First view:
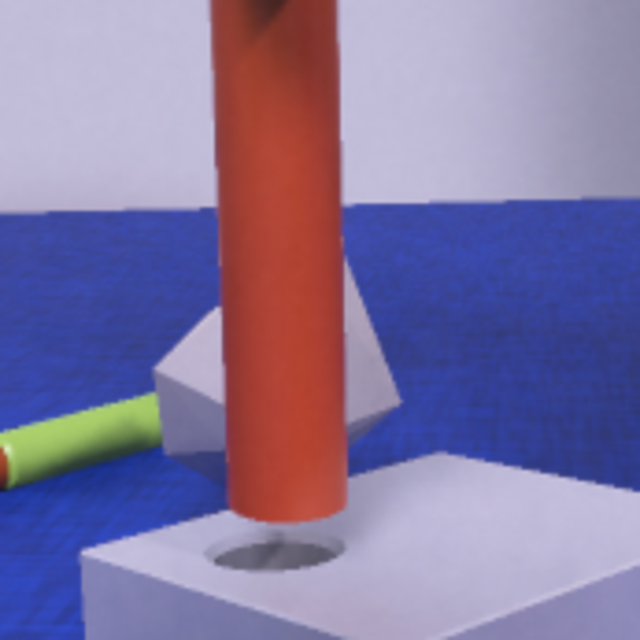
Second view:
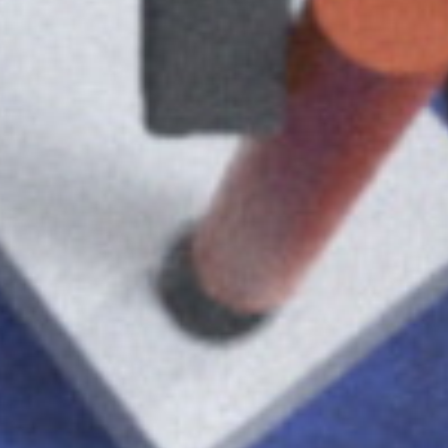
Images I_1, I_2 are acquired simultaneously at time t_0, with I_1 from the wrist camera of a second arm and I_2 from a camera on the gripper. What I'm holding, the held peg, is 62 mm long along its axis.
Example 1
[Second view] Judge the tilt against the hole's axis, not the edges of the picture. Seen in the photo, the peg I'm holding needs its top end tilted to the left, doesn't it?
Yes
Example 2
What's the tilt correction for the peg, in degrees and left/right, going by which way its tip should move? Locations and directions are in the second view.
4.4° right
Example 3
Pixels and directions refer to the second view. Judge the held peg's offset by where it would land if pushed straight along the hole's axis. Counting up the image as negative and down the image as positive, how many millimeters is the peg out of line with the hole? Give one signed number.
-1.1 mm
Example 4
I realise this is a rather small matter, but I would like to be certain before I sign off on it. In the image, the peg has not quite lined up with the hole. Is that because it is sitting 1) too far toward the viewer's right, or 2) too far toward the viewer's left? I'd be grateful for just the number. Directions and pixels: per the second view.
1
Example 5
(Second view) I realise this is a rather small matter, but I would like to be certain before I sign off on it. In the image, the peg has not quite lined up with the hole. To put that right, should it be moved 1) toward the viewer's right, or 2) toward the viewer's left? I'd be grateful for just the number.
2
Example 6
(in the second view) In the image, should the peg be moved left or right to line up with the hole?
Left
